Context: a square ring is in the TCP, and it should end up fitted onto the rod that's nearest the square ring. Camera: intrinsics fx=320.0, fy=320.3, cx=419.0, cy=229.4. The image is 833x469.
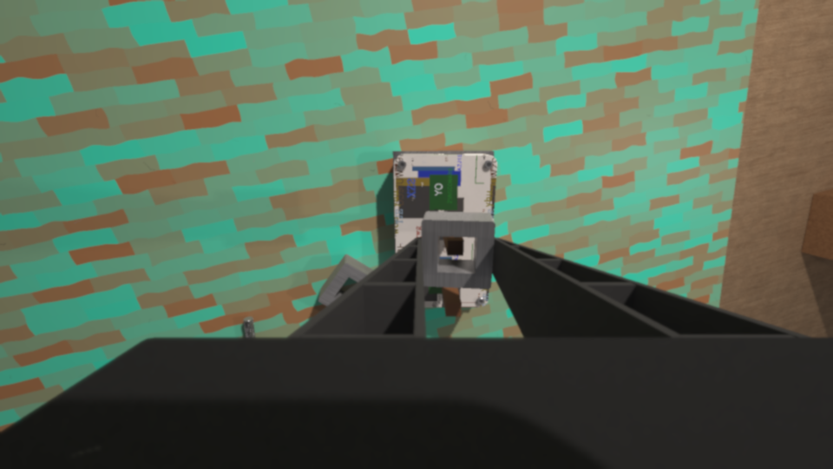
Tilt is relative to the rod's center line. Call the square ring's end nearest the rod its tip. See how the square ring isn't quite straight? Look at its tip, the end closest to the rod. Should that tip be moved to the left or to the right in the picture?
Left

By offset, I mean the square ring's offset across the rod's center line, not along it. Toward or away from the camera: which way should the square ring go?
Away from the camera

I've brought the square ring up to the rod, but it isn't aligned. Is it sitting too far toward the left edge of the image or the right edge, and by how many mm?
The right edge, 1.4 mm

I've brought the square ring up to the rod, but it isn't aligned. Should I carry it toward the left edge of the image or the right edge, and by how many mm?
The left edge, 1.4 mm
